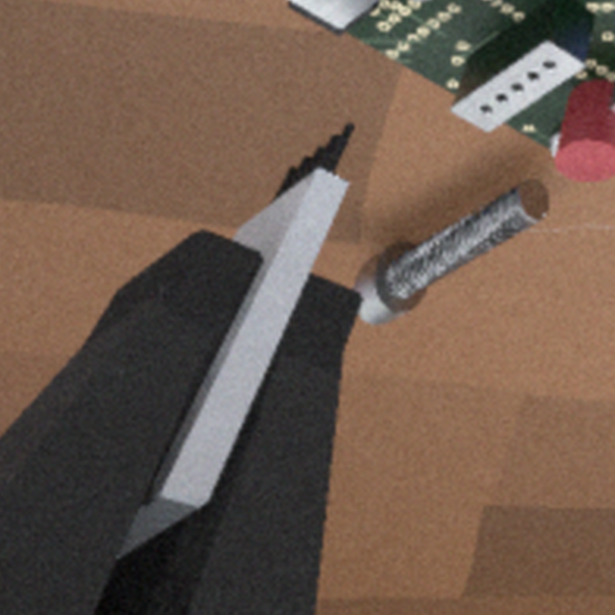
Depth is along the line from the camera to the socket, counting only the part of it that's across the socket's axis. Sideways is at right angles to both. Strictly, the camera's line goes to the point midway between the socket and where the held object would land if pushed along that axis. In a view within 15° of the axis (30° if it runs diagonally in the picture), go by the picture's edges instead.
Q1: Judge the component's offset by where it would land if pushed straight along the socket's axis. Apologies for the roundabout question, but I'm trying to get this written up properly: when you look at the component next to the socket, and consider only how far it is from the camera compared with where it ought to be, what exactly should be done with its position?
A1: Move it closer to the camera
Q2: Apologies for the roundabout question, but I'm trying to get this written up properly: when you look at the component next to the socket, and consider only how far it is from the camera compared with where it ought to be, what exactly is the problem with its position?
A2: It's too far from the camera
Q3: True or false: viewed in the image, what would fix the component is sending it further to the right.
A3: True
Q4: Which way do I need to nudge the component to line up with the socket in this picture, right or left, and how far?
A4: Right, 16.9 mm
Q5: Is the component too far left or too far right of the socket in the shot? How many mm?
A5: Left, 16.9 mm
